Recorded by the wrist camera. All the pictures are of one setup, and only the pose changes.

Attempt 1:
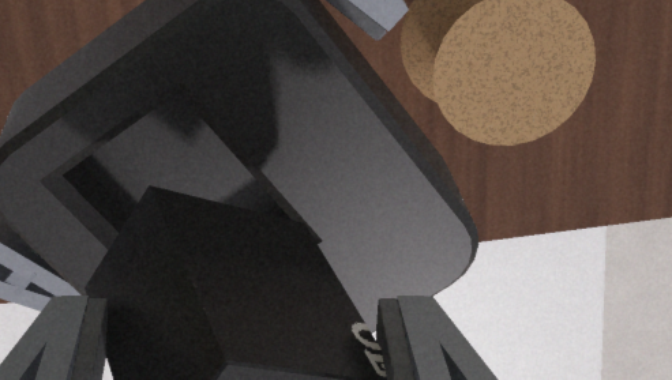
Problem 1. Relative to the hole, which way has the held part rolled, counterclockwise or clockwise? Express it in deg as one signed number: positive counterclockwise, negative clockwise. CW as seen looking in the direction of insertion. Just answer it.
+22

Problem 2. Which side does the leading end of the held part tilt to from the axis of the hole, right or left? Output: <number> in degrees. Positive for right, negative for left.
-19
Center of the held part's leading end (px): x=197, y=252
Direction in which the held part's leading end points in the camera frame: [-0.35, -0.53, 0.78]
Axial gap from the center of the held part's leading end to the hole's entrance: 10 mm

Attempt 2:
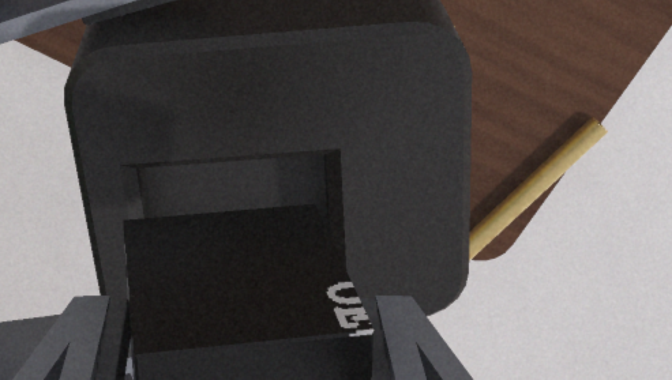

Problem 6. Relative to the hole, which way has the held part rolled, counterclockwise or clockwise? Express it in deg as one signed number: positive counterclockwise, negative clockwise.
-5

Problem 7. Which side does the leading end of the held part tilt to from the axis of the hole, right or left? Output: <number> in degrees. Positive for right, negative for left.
-9
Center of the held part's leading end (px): x=221, y=267
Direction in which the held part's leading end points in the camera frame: [-0.15, -0.34, 0.93]
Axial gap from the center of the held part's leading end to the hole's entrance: 18 mm

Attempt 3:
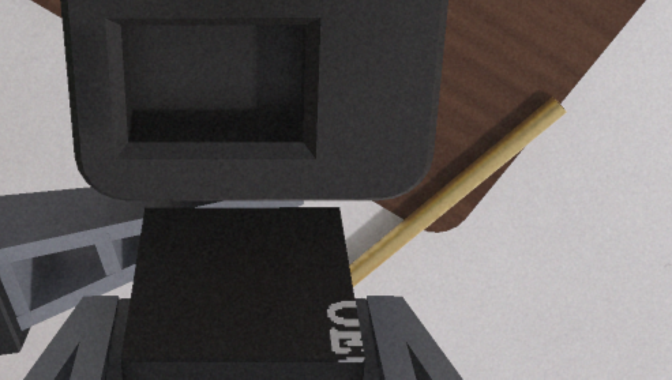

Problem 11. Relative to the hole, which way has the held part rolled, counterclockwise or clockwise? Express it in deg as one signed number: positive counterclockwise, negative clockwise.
0

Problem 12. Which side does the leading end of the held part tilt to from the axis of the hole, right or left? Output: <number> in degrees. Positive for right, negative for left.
0
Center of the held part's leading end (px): x=242, y=260
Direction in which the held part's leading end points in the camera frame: [0.01, -0.42, 0.91]
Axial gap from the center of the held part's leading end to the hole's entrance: 28 mm

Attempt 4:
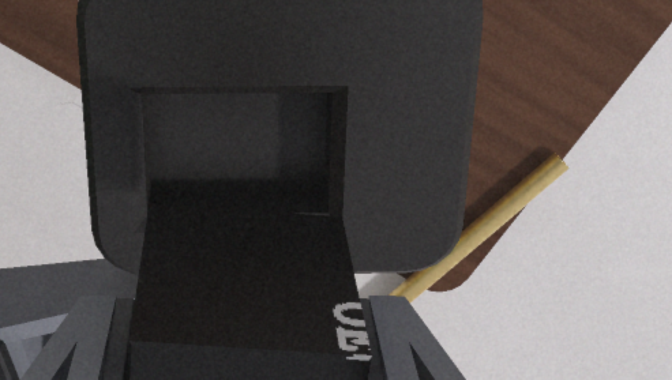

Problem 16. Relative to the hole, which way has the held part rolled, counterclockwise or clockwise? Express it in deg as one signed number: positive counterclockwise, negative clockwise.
-5

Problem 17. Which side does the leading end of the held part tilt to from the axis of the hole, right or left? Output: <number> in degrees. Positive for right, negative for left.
0
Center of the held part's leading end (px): x=240, y=264
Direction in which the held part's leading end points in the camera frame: [0.00, -0.37, 0.93]
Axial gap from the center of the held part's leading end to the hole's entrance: 20 mm

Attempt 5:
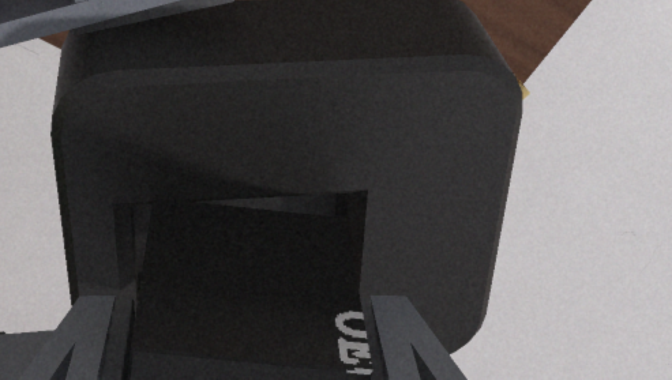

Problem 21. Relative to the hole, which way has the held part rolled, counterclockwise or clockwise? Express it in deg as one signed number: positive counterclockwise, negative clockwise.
-7

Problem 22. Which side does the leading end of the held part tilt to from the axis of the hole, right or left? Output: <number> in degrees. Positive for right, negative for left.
+5
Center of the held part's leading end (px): x=241, y=260
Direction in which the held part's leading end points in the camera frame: [0.01, -0.42, 0.91]
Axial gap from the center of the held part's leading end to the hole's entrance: 2 mm

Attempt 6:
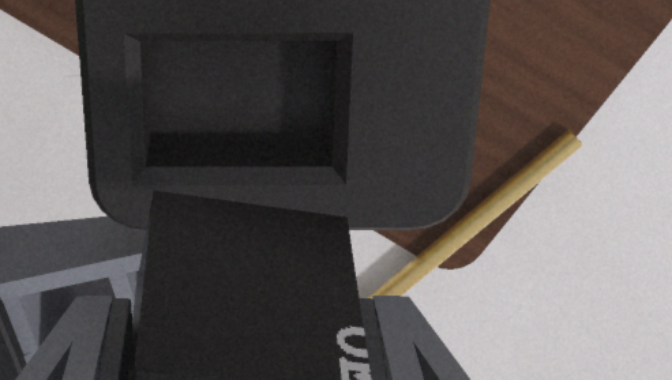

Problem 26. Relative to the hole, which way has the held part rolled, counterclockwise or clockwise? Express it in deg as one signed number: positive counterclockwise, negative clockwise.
-11

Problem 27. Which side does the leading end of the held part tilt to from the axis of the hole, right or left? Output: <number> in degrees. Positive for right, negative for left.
0
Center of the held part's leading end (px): x=238, y=250
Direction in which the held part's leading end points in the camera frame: [0.00, -0.54, 0.84]
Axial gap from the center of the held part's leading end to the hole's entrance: 20 mm

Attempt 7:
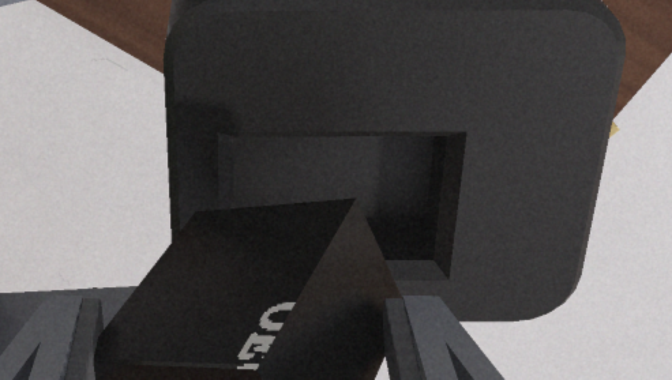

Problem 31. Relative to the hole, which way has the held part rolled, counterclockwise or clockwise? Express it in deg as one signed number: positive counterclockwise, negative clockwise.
+25

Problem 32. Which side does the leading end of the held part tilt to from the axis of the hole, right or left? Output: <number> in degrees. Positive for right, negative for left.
+27
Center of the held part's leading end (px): x=298, y=256
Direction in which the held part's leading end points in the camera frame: [0.45, -0.49, 0.74]
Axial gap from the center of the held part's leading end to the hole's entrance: 8 mm

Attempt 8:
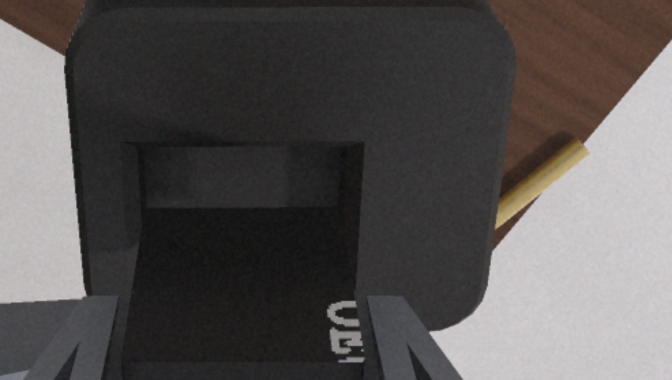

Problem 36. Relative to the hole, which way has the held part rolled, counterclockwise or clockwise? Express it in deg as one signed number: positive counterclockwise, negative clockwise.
0

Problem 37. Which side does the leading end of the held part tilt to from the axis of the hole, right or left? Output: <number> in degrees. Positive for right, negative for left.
0
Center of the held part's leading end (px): x=242, y=260
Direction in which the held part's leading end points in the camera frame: [0.01, -0.42, 0.91]
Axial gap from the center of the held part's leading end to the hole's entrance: 8 mm
